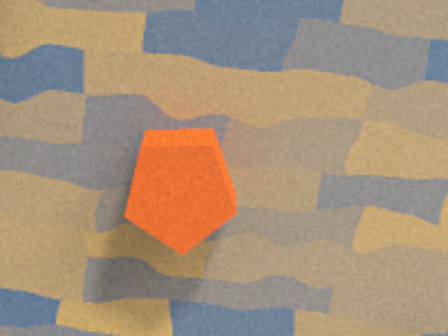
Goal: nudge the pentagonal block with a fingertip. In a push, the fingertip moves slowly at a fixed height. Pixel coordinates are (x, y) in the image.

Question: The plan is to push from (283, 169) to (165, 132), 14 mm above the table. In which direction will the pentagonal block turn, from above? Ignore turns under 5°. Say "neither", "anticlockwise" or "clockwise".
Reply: anticlockwise
